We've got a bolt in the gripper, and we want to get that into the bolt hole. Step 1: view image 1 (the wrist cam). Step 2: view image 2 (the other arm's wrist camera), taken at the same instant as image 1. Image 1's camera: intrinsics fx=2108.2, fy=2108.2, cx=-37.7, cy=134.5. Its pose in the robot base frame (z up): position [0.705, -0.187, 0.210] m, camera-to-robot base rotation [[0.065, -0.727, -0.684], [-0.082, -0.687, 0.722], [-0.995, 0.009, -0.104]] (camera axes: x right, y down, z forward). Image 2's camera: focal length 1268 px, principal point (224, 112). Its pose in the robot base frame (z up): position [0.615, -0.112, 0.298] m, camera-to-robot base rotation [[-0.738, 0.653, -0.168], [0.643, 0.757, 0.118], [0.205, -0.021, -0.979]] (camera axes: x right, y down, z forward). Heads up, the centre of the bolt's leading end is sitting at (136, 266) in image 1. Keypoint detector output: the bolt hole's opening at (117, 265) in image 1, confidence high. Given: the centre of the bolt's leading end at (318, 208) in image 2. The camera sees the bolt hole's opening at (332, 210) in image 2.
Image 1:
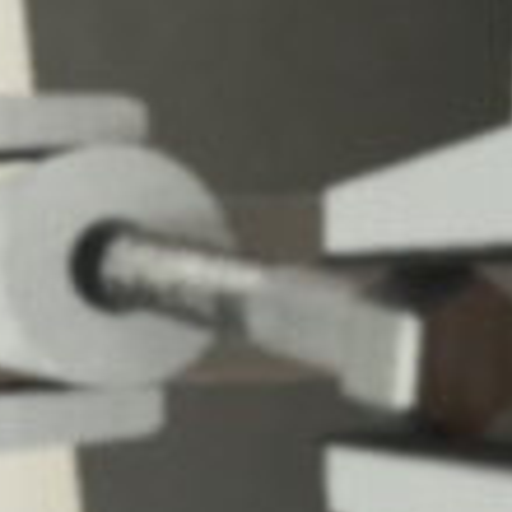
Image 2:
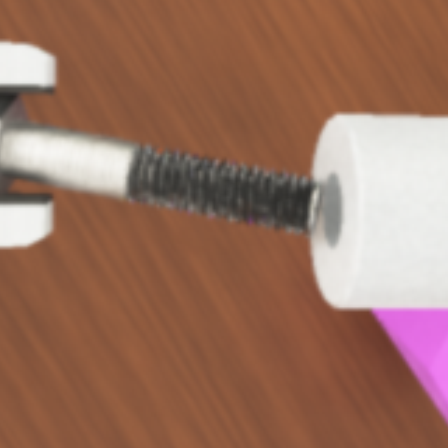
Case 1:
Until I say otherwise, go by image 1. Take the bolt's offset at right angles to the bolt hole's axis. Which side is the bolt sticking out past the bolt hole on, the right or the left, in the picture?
right
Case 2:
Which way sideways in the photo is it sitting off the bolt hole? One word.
right
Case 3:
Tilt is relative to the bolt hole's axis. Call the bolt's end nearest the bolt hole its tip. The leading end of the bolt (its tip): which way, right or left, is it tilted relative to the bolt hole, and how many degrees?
Left, 19.4°
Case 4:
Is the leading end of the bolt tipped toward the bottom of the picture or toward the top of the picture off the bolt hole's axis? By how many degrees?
9.0° up
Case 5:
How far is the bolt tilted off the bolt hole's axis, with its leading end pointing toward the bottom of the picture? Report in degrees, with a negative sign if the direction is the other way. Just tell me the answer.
-9.0
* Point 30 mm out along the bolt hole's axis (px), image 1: (220, 260)
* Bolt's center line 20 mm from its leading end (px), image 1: (299, 313)
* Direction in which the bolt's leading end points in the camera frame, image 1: [-0.45, -0.09, 0.89]
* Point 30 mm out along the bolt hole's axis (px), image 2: (8, 205)
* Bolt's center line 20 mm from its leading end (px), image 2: (116, 168)
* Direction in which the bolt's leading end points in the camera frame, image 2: [0.97, 0.18, -0.16]
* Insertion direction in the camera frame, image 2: [0.98, 0.03, 0.18]
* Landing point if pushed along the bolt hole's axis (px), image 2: (329, 208)
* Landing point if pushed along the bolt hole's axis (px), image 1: (133, 267)
